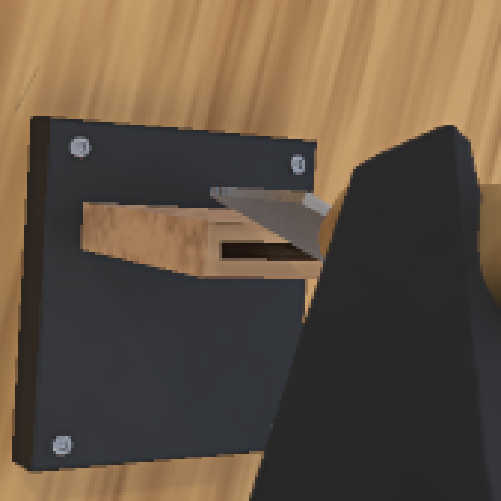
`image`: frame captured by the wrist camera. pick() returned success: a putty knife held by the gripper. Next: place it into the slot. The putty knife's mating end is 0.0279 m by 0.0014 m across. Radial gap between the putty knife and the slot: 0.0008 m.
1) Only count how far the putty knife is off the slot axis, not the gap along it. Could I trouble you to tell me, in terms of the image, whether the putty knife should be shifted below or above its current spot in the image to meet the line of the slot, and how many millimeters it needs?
Below, 3 mm
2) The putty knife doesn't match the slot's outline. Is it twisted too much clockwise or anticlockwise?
clockwise
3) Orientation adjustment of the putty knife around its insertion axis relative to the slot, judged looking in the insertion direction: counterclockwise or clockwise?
counterclockwise
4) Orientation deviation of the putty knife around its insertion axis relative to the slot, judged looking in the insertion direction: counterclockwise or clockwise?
clockwise
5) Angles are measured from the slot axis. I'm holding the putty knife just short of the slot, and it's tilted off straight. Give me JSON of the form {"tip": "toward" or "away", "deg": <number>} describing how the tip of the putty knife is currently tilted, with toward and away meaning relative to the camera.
{"tip": "away", "deg": 20.0}
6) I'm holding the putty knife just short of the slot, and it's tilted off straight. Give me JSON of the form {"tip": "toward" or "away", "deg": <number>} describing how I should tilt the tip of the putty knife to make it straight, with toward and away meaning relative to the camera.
{"tip": "toward", "deg": 20.0}
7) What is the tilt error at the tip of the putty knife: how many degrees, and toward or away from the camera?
20.0° away from the camera
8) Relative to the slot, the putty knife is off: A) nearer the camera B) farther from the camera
A
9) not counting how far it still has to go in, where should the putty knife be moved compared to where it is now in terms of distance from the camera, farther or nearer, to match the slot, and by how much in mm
farther, 8 mm
